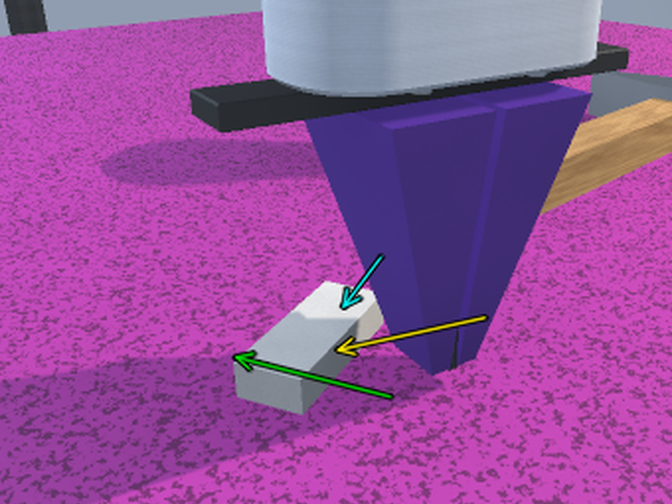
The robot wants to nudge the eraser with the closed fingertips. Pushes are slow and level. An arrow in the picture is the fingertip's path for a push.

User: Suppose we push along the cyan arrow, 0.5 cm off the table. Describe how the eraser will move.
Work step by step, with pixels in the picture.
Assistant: The push goes from [381, 256] to [343, 306].
In the picture, it goes mostly down.
The center of mass is at [315, 341].
The push's line passes through the center of mass.
Pushing down, through the center of mass, slides it with almost no turn.
Answer: It slides along with almost no turn.
